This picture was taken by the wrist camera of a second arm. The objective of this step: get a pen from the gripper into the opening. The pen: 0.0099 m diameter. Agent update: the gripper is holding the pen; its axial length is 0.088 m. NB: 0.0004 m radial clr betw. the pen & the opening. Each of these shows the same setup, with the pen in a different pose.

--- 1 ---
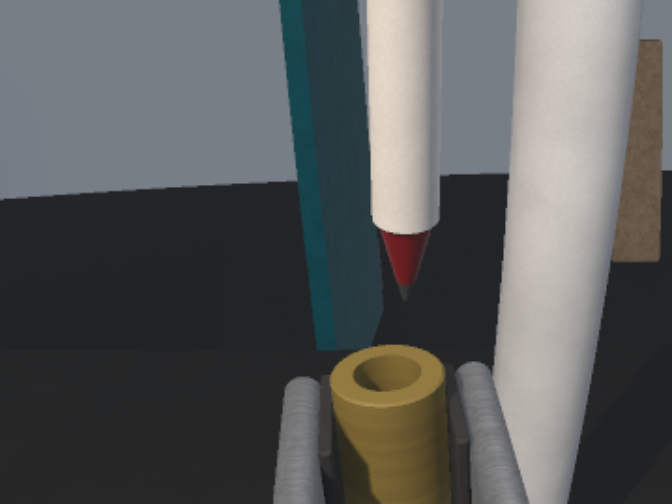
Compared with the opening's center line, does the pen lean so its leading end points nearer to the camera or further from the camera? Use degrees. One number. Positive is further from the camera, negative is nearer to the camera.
8
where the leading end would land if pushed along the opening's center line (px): [410, 353]
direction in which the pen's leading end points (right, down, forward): [0.00, 0.82, 0.57]

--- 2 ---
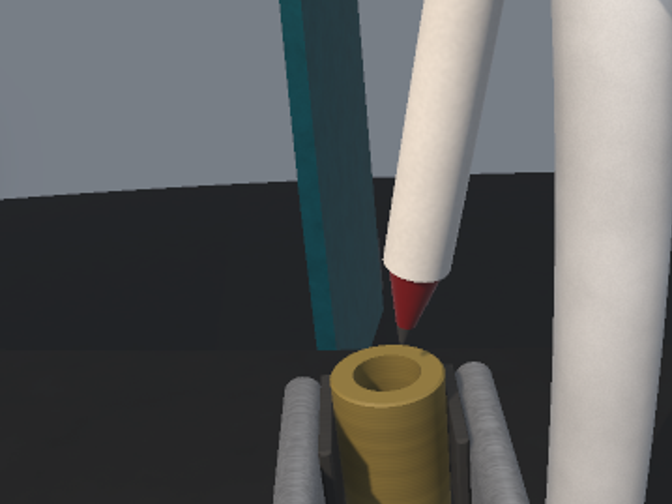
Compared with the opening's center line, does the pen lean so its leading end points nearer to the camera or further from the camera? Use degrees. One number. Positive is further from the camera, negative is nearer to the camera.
9
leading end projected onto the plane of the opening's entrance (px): [404, 368]
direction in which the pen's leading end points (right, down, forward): [-0.14, 0.81, 0.57]

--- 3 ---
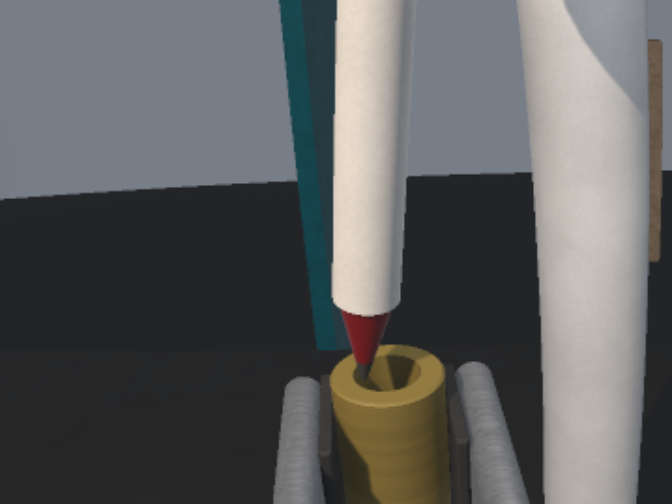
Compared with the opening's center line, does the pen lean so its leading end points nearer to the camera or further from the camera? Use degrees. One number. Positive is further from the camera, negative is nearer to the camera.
5
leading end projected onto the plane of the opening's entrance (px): [364, 379]
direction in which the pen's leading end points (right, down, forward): [-0.05, 0.85, 0.52]

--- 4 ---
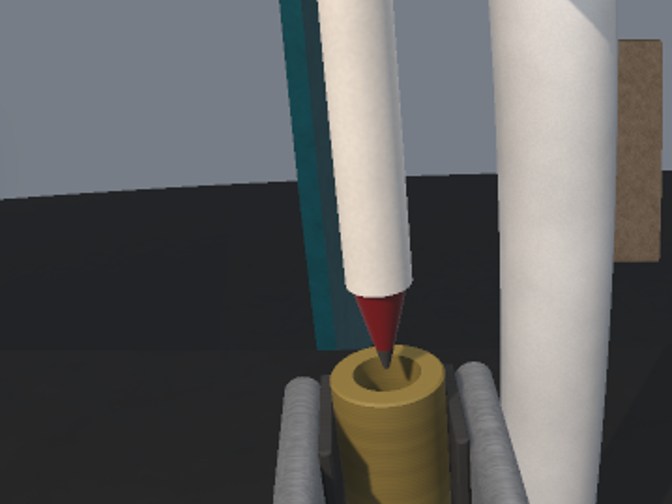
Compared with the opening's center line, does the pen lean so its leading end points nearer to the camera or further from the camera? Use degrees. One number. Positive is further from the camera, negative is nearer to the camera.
0
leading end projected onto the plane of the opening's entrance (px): [387, 372]
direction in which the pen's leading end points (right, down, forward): [0.07, 0.89, 0.45]

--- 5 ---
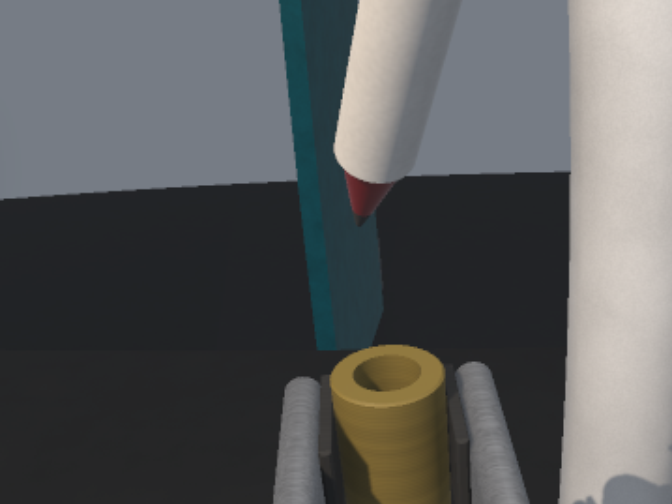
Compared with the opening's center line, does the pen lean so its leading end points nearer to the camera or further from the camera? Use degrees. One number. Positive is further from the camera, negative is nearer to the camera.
32
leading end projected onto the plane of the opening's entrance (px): [377, 410]
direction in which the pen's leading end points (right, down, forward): [-0.17, 0.52, 0.84]

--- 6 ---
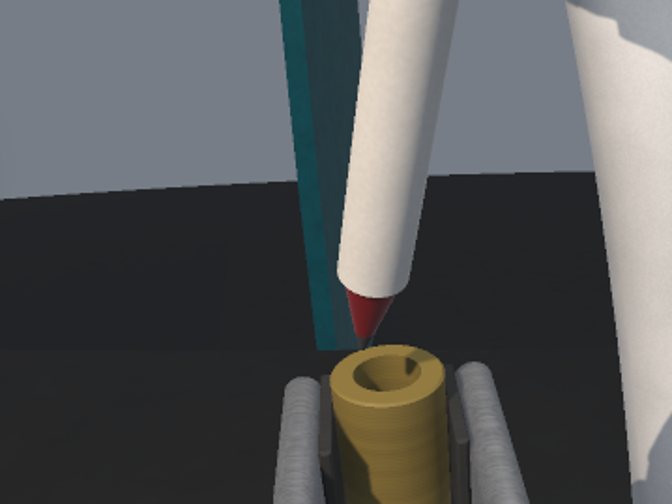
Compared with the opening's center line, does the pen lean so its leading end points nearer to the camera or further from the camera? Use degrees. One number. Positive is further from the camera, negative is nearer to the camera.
16
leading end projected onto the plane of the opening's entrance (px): [366, 389]
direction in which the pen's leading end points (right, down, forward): [-0.13, 0.74, 0.66]

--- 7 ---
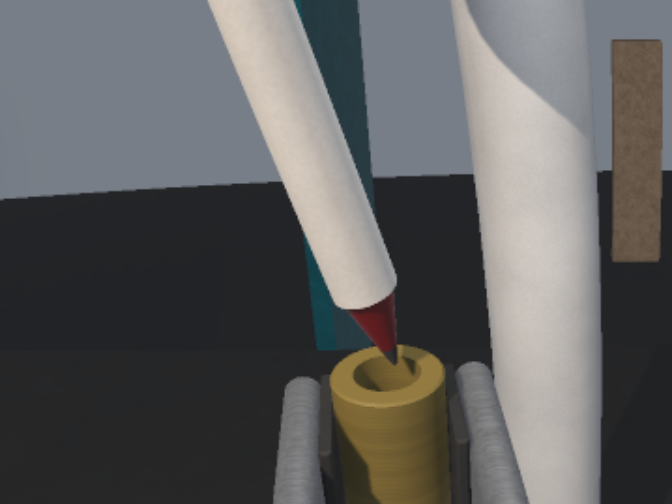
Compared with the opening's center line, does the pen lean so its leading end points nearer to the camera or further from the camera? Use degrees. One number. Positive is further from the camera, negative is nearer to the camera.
7
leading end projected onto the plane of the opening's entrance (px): [395, 372]
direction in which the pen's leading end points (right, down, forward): [0.29, 0.78, 0.55]
